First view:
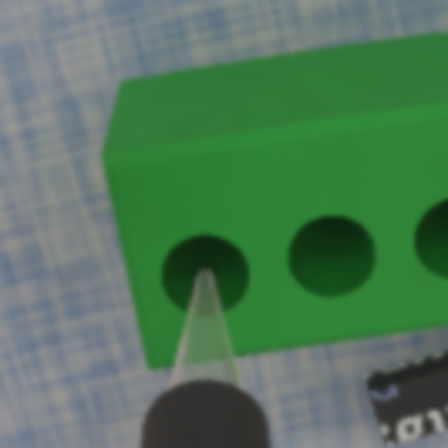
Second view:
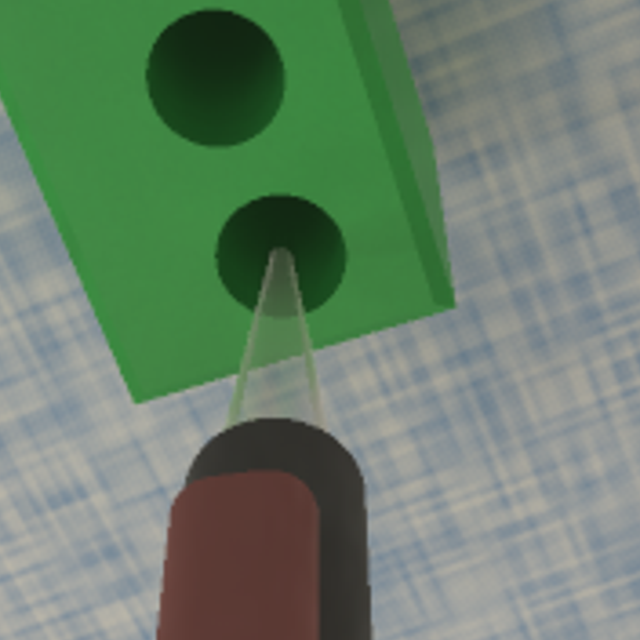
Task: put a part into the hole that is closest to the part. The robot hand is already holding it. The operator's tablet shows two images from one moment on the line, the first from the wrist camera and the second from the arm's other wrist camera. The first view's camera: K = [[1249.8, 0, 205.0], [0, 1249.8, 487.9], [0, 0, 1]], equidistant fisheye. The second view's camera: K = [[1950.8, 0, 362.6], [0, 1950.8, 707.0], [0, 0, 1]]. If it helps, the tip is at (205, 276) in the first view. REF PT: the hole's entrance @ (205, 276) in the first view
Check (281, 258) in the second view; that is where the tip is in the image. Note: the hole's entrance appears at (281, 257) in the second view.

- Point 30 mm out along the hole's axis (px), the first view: (205, 364)
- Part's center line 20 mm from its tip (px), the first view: (205, 332)
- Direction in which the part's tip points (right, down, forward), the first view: [0.00, -0.54, 0.84]
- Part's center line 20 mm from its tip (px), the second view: (278, 344)
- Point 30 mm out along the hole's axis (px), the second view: (277, 393)
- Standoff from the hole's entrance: 0.2 mm
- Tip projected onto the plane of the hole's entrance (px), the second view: (281, 257)
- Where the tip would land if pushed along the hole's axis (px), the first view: (205, 276)
